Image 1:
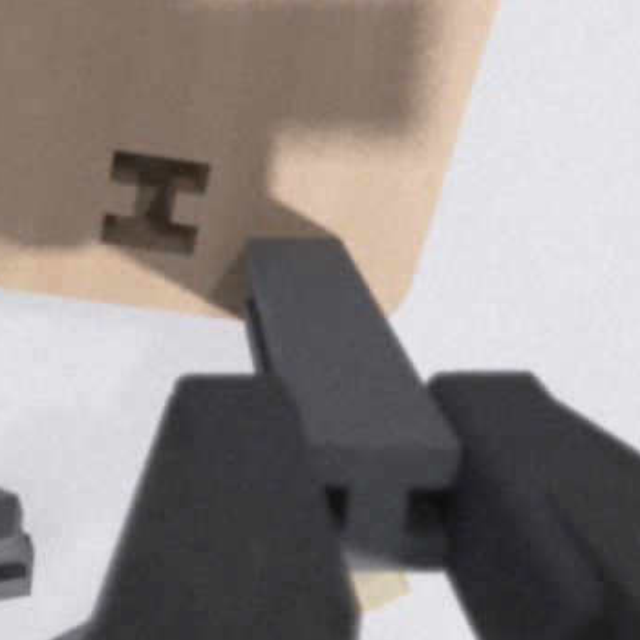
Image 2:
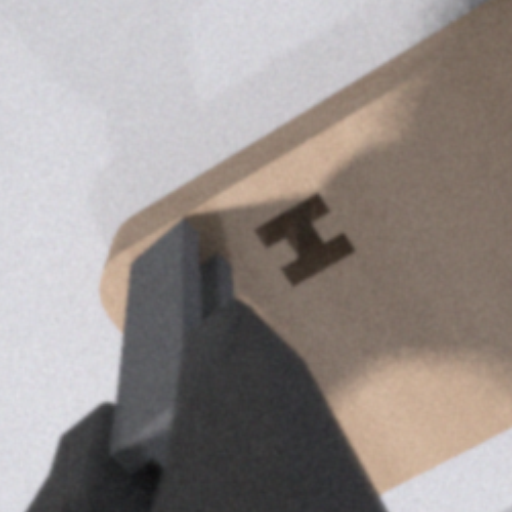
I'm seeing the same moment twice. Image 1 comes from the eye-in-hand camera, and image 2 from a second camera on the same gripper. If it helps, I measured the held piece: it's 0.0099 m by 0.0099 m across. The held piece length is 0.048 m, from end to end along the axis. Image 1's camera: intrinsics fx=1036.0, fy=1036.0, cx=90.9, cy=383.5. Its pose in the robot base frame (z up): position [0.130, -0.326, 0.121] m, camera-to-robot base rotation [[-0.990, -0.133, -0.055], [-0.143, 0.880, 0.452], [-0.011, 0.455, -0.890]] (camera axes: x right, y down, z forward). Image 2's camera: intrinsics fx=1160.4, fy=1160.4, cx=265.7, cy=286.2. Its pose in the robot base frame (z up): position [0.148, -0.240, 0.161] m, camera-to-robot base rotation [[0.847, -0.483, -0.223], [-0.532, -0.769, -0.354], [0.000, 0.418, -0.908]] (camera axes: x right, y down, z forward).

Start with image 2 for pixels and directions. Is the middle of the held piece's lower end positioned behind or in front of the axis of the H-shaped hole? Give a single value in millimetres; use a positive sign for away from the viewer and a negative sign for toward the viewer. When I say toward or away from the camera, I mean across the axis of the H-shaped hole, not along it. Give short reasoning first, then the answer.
Image 2: tip at [181, 264], H-shaped hole at [305, 240]
Image 1: tip at [291, 281], H-shaped hole at [154, 204]
Let g be the gap along the axis, d the offset away from image 2's camera, and s the offset to the right in image 2
s ≈ -16.9 mm
In image 2 it looks 1.9 mm out along the axis: 0.38 g + 0.91 d + 0.13 s = 1.9
In image 1 it looks 10.5 mm out along the axis: 0.3 g - 0.58 d - 0.76 s = 10.5
Solving: g = 0.5 mm, d = 4.3 mm
Answer: +4.3
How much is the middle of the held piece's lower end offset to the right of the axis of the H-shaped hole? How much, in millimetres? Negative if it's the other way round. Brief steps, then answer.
Tip at [181, 264], H-shaped hole at [305, 240]
Gap along the axis ≈ 0.6 mm
Pushed straight in, it lands at [181, 263]
Its miss has a component of 122.5 px to the left
Scale that way ≈ 7.26 px/mm
Offset = 122.5 / 7.26 = 16.9 mm
Answer: -16.9
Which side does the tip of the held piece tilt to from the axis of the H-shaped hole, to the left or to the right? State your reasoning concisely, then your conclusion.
Tip at [181, 264]
20 mm back along its center line: [180, 331]
If it were straight, that would be at [170, 330]
The difference has a component of 10.4 px to the right
At about 8.19 px/mm, that's 10.4 / 8.19 = 1.3 mm
Its rear end leans asin(1.3 / 20) = 4° that way, so its tip points to the left
Answer: Left
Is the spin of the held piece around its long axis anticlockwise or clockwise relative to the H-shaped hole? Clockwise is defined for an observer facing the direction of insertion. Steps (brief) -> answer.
Across its tip, its midline runs from [155, 286] to [207, 242]
Matched to the H-shaped hole, that would run from [151, 282] to [211, 246]
So it's rolled about 9° anticlockwise
Answer: Anticlockwise
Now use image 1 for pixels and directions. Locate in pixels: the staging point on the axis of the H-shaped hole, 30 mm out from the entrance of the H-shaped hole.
[170, 316]
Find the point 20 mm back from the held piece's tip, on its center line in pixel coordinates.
[317, 352]
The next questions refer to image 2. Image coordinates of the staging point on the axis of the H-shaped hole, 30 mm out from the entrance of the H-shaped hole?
[313, 341]
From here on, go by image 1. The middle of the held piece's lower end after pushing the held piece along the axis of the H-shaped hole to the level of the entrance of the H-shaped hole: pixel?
[290, 279]
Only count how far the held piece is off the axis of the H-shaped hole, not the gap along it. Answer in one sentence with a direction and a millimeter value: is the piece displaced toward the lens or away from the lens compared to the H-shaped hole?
It is displaced 13.0 mm away from the lens.
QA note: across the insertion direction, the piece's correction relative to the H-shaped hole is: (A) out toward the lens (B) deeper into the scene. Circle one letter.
A
